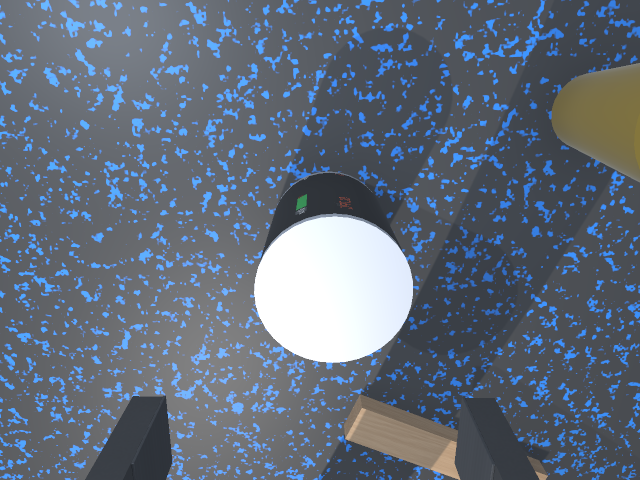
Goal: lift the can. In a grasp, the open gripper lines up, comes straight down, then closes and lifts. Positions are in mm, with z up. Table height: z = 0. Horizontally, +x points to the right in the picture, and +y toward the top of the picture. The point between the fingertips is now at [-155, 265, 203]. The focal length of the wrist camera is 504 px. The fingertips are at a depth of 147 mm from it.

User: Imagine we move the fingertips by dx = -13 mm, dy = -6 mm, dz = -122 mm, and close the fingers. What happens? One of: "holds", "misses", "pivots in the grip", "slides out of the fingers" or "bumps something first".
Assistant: bumps something first

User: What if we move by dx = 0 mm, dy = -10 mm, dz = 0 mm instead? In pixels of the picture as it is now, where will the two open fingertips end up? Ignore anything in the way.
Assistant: [172, 457] and [455, 459]

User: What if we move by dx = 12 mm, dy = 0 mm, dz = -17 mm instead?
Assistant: [222, 394] and [482, 395]

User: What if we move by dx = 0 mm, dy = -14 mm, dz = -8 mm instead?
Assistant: [180, 449] and [447, 450]
